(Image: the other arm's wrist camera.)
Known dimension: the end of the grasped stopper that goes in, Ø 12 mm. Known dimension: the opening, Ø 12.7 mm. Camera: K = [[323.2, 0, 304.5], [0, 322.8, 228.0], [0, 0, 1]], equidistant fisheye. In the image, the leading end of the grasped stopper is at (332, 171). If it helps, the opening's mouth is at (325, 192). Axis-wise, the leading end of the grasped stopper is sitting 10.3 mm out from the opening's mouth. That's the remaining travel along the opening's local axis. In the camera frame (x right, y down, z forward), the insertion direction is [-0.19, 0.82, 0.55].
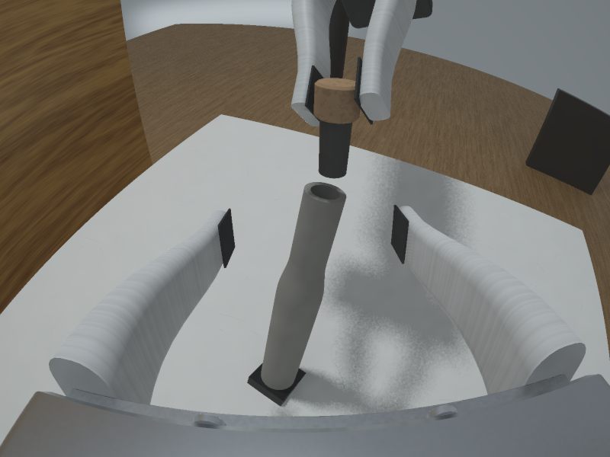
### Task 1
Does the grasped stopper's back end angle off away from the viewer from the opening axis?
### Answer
No
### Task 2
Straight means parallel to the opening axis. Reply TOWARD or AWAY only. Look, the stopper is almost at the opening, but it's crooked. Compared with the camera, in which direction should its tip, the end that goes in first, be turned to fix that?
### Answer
TOWARD
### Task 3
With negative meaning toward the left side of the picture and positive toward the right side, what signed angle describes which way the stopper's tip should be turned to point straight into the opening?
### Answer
-9°
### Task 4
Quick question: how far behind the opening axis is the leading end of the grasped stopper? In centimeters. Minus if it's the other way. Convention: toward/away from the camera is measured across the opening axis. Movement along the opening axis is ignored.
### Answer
-0.1
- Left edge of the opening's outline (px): (310, 188)
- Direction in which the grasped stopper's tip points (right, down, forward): [-0.02, 0.79, 0.61]
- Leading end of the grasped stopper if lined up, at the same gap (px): (330, 170)
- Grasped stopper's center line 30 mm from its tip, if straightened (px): (350, 99)
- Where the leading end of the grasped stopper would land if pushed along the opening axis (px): (326, 193)
